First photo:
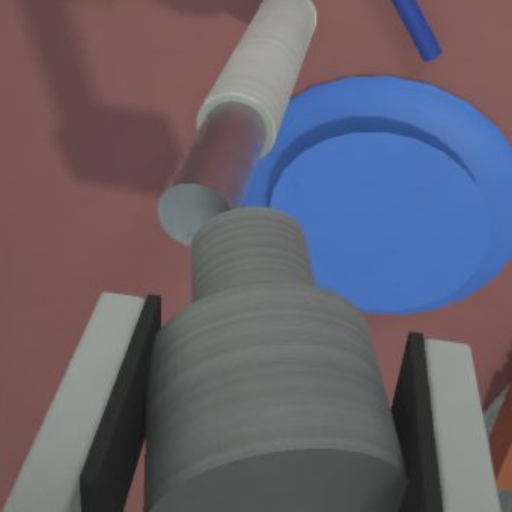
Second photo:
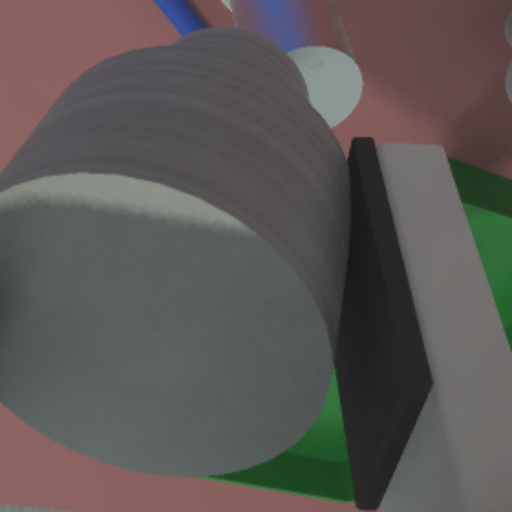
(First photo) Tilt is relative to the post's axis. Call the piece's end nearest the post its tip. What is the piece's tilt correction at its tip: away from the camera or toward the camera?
The tip needs 4.3° away from the camera.
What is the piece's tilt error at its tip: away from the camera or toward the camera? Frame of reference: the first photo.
The tip is off by 4.3° toward the camera.
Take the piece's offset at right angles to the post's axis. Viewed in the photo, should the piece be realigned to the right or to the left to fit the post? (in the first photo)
Left
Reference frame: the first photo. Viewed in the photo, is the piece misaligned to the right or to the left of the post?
Right
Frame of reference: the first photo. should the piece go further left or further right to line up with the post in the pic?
further left
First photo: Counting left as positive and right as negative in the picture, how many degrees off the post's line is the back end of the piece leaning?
-19.8°
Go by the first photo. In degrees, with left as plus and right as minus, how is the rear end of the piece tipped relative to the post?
-19.8°
